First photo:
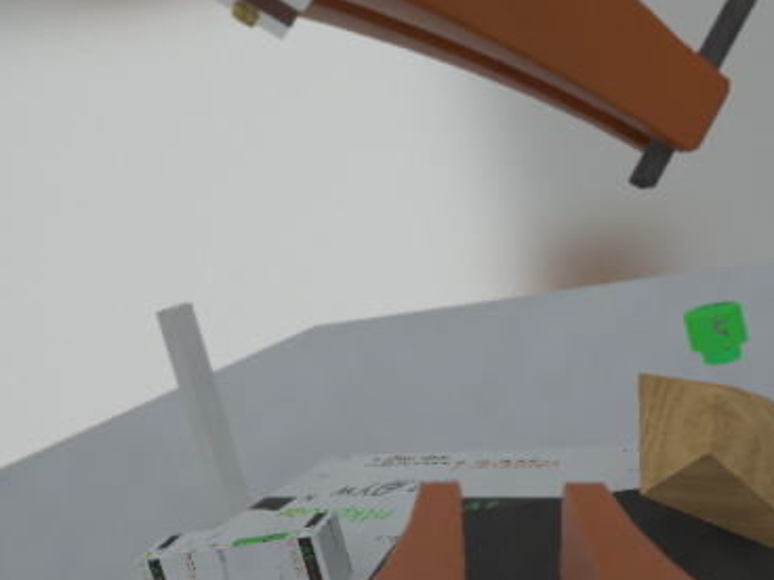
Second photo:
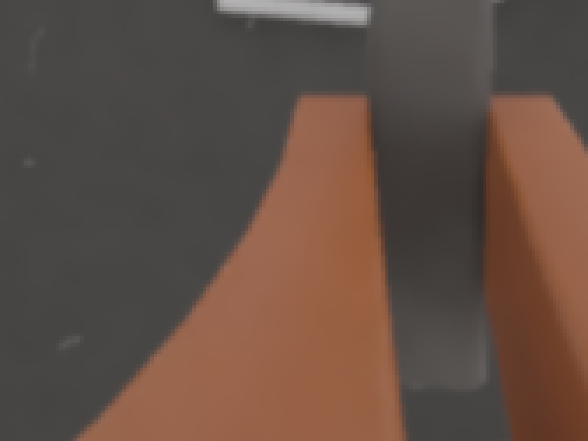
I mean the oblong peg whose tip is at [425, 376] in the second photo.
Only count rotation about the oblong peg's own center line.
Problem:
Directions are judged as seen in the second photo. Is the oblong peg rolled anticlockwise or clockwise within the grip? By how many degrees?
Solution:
8° clockwise
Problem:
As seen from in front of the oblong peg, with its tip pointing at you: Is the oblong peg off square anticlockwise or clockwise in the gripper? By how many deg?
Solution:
8° anticlockwise
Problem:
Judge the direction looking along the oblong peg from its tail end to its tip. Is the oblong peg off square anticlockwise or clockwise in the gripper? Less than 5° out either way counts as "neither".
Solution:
Clockwise
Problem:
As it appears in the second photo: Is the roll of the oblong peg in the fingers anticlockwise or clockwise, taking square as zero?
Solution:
Clockwise
